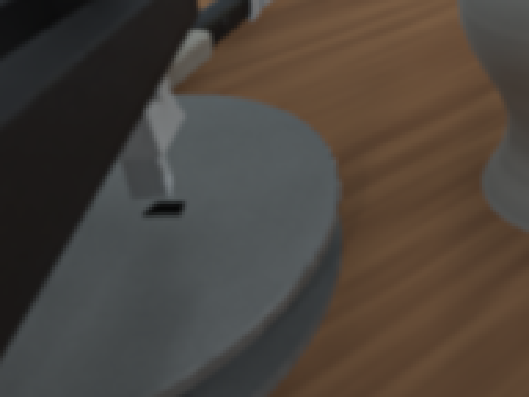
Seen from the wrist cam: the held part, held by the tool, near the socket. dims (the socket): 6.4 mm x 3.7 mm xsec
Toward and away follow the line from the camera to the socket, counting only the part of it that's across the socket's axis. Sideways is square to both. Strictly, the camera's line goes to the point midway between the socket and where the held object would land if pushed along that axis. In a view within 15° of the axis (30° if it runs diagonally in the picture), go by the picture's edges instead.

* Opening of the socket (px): (165, 209)
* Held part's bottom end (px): (154, 190)
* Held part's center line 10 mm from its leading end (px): (139, 140)
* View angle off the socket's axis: 55.9°
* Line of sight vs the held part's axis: 51.5°
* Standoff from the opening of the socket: 5.1 mm
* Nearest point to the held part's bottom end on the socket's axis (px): (162, 181)
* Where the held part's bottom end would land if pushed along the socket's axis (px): (156, 218)
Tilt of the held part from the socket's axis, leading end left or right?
Right
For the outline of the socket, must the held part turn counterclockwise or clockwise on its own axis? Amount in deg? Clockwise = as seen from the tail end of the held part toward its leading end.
Unclear from this view: probably between 28.0° clockwise and 2.0° counterclockwise. I'd look again from closer, or from another side.
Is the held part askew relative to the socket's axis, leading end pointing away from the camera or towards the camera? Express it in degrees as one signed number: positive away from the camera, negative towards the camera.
+6.0
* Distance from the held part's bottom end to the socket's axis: 2.3 mm
